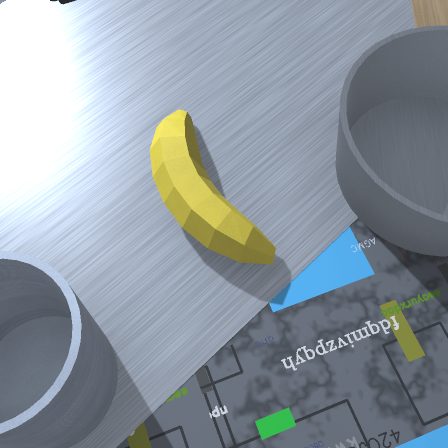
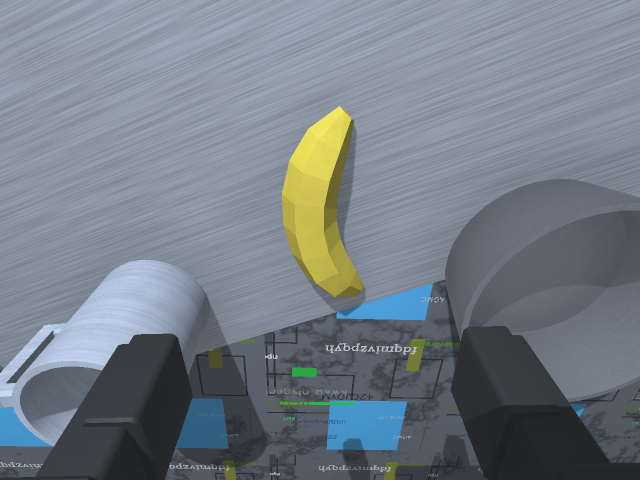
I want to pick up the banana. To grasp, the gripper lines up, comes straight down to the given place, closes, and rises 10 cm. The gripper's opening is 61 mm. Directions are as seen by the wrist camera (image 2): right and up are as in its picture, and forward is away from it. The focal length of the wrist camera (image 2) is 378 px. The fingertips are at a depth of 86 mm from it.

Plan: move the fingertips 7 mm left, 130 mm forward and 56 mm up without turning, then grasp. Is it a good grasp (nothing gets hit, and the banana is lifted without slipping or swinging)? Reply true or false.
true

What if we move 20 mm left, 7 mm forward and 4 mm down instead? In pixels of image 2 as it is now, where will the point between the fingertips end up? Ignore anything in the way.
[239, 372]

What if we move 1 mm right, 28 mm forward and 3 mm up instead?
[323, 322]
